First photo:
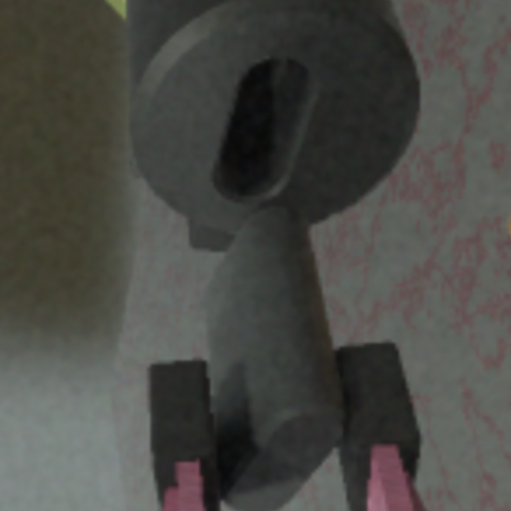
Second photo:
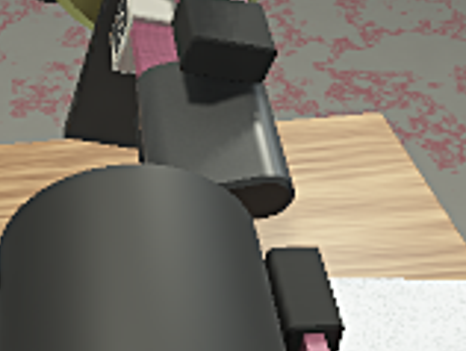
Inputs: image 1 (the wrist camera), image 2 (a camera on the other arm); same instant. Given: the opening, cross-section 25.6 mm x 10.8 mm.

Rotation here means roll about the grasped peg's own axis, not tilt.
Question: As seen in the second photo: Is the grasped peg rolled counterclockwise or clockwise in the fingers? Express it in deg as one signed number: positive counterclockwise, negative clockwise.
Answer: 27
